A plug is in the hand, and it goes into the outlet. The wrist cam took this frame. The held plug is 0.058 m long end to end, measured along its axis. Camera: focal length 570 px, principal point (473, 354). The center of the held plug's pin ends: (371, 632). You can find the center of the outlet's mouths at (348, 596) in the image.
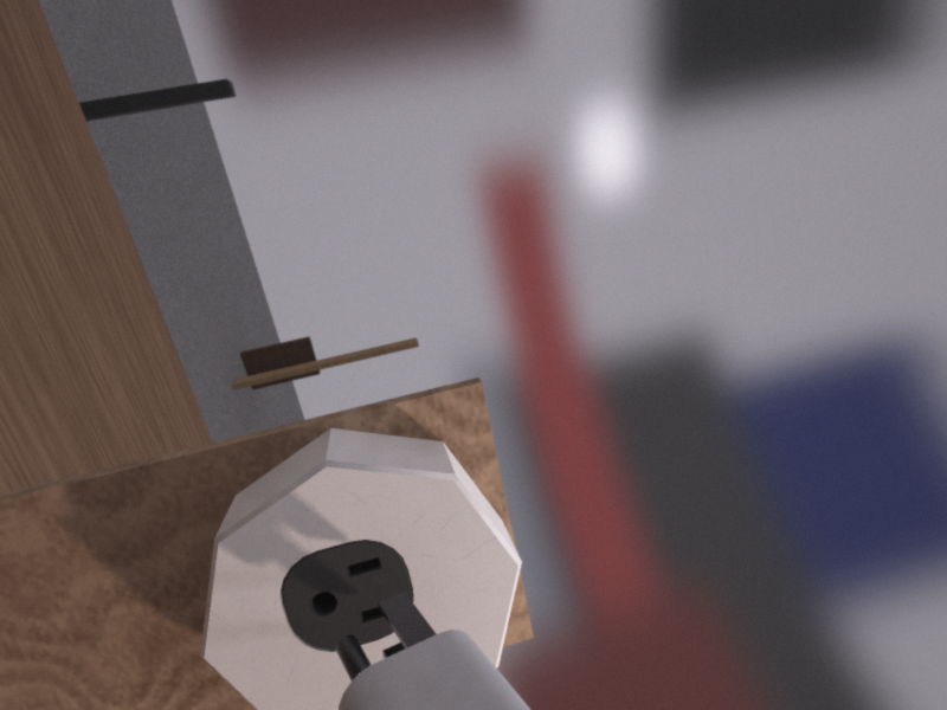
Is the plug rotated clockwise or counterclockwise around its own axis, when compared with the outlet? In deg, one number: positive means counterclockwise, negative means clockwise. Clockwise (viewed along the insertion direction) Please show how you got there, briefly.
Across its tip, its midline runs from (335, 648) to (405, 617)
Matched to the outlet, that would run from (336, 652) to (404, 613)
So it's rolled about 8° clockwise
=> -8
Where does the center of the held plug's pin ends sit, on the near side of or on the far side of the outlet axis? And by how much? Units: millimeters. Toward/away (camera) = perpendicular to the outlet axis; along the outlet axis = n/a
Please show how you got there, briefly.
Tip at (371, 632), outlet at (348, 596)
Gap along the axis ≈ 10.7 mm
Pushed straight in, it lands at (370, 601)
Its miss has a component of 6.8 px to the far side
Scale that way ≈ 3.78 px/mm
Offset = 6.8 / 3.78 = 1.8 mm
=> Far side, 1.8 mm
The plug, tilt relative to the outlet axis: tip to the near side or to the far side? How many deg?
Near side, 1°
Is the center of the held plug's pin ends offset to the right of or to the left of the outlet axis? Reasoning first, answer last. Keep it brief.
Tip at (371, 632), outlet at (348, 596)
Gap along the axis ≈ 10.7 mm
Pushed straight in, it lands at (370, 601)
Its miss has a component of 22.4 px right
Scale that way ≈ 4.33 px/mm
Offset = 22.4 / 4.33 = 5.2 mm
=> Right
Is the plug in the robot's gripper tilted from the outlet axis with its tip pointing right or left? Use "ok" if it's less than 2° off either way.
Left
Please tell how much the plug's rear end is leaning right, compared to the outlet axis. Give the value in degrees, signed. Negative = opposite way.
21
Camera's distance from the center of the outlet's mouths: 14.9 cm
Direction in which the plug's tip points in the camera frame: [-0.52, -0.22, 0.83]
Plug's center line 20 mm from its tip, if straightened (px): (372, 704)
